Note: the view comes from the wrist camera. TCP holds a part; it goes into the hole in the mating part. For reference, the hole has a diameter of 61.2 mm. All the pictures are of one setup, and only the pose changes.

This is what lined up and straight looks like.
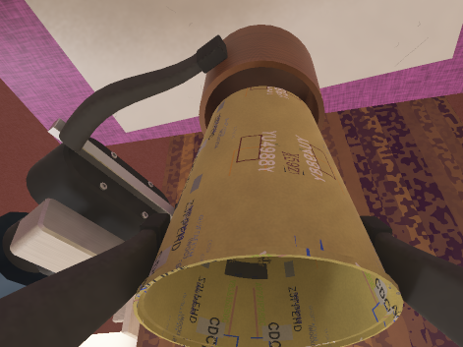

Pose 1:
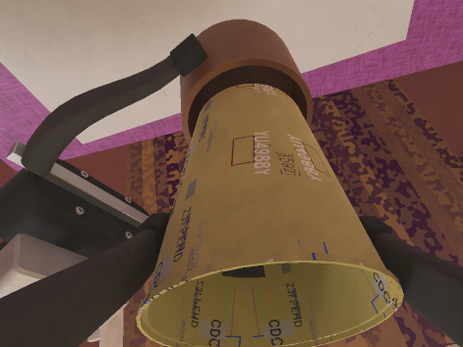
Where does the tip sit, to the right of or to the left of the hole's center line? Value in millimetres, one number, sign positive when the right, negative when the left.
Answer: -0.7
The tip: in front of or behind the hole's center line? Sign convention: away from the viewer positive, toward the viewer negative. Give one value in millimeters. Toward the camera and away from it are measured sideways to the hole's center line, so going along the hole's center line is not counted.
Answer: 2.8
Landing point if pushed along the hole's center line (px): (248, 128)
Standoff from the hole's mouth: 3.3 mm

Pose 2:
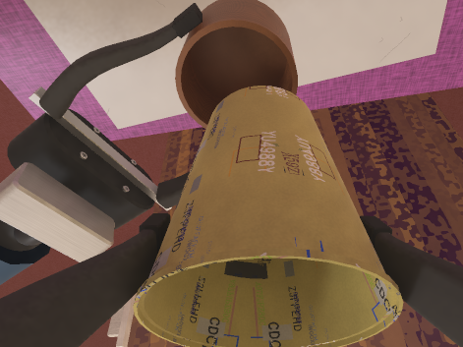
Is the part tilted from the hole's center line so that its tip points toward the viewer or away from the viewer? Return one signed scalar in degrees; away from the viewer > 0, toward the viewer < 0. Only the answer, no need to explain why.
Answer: -3
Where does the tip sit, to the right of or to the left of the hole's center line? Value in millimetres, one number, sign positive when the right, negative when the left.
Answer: 13.6
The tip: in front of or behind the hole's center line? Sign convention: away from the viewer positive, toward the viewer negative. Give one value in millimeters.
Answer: 11.0
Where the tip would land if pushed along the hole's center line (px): (260, 106)
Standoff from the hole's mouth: 28.5 mm

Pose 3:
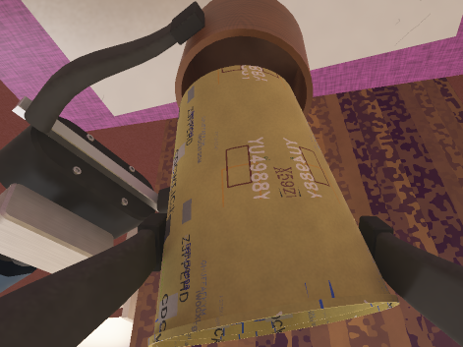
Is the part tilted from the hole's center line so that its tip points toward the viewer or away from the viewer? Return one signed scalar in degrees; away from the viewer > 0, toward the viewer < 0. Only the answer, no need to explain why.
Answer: -12
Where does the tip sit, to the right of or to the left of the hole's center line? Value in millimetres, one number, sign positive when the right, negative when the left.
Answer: -2.7
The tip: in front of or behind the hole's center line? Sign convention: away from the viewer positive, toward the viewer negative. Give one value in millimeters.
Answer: 0.4
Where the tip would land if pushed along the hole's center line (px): (238, 100)
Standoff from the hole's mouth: 10.3 mm

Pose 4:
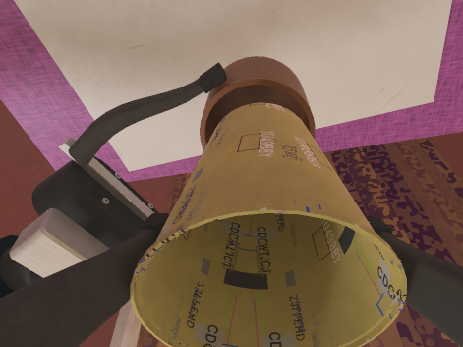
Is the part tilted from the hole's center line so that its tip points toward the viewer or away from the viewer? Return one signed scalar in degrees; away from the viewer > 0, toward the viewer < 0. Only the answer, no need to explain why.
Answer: 0
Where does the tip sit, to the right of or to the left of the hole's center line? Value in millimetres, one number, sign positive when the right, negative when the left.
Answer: 1.7
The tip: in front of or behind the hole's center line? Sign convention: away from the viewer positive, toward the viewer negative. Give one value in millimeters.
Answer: -0.3
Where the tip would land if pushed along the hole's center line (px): (260, 136)
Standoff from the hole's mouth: 16.8 mm
